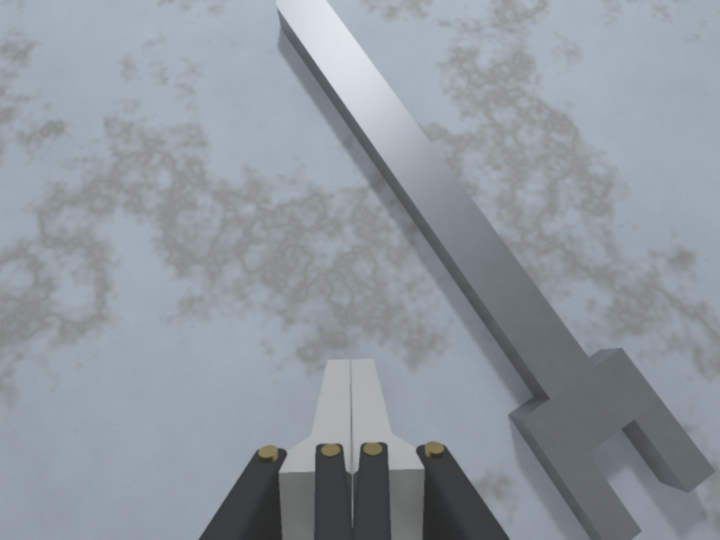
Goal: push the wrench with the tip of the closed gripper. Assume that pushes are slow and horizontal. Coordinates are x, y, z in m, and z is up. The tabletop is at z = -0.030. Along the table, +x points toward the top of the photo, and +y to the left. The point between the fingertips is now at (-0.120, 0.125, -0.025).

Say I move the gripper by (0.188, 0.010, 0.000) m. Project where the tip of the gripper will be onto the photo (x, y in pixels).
(333, 4)

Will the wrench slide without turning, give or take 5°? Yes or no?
No

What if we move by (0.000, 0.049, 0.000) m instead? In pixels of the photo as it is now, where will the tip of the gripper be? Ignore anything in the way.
(225, 386)

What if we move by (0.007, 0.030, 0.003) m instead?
(274, 368)

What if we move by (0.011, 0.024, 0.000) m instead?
(291, 357)
